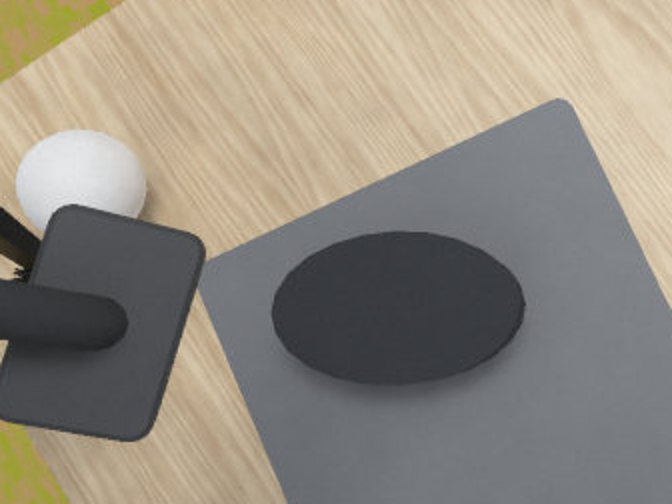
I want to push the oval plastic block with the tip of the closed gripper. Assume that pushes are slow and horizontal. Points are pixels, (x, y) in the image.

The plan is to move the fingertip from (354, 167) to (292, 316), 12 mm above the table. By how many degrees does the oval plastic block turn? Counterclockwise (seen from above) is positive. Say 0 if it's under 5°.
25
